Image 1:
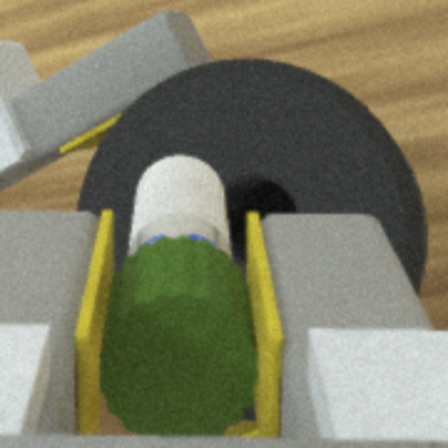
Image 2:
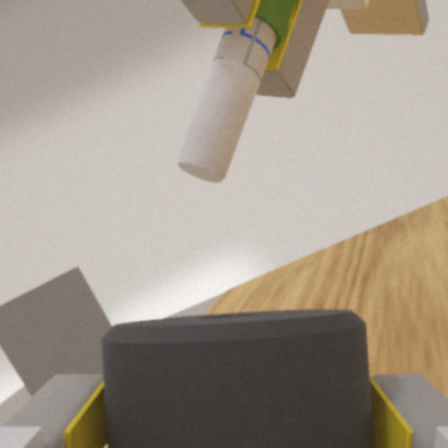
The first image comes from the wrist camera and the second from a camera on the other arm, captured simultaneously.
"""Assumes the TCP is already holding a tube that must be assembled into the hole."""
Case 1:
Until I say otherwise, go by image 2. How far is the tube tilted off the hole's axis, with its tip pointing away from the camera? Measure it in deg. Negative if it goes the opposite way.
-2
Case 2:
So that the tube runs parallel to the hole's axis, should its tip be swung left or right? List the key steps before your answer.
Tip at (199, 173)
30 mm back along its center line: (252, 28)
If it were straight, that would be at (190, 14)
The difference has a component of 62.0 px right
At about 5.26 px/mm, that's 62.0 / 5.26 = 11.8 mm
Its rear end leans asin(11.8 / 30) = 23° that way, so its tip points left
=> right
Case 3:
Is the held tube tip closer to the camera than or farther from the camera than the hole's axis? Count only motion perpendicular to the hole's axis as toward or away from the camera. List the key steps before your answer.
Tip at (199, 173), hole at (230, 316)
Gap along the axis ≈ 27.3 mm
Pushed straight in, it lands at (208, 317)
Its miss has a component of 0.4 px closer to the camera
Scale that way ≈ 0.21 px/mm
Offset = 0.4 / 0.21 = 1.9 mm
=> closer
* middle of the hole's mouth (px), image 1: (255, 220)
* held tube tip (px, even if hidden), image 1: (180, 195)
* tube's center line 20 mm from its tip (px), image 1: (179, 262)
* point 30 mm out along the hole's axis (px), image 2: (220, 160)
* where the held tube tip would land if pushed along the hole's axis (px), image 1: (227, 200)
